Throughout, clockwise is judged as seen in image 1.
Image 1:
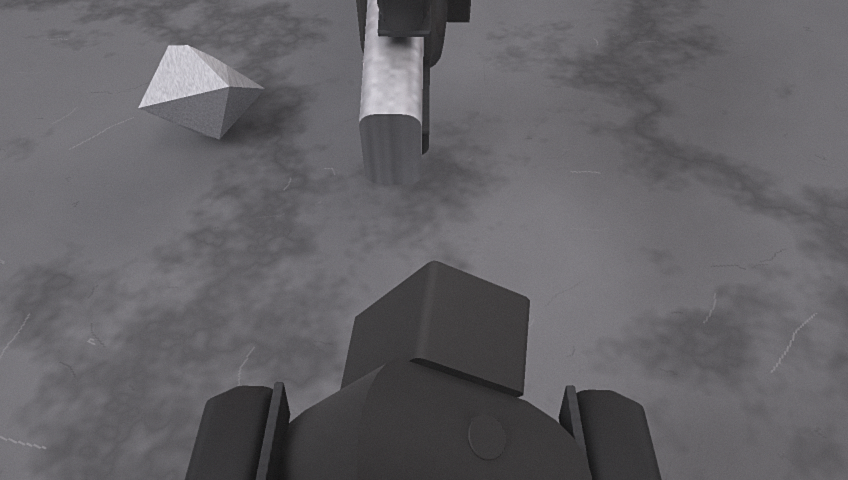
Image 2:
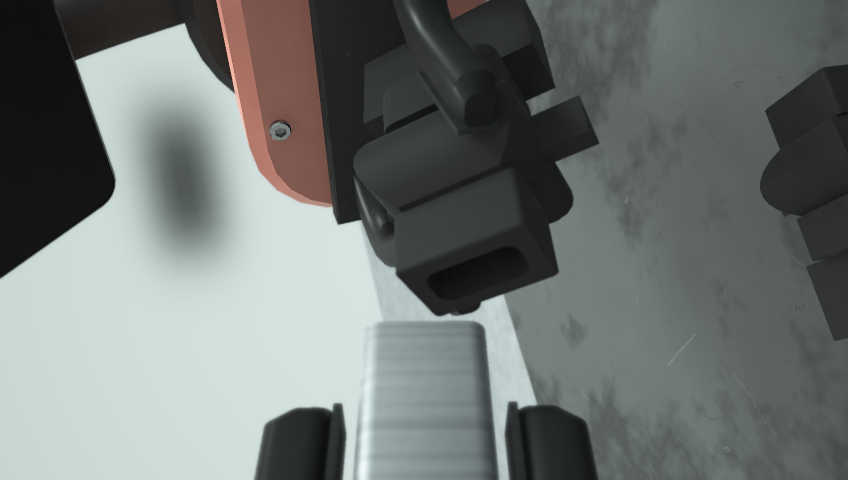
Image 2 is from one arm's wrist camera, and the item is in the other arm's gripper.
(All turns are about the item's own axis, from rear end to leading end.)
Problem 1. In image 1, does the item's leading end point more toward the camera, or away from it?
away
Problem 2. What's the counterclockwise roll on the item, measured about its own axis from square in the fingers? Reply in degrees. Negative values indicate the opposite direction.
-29.2
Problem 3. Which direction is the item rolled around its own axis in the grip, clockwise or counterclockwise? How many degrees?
clockwise, 29.2 degrees
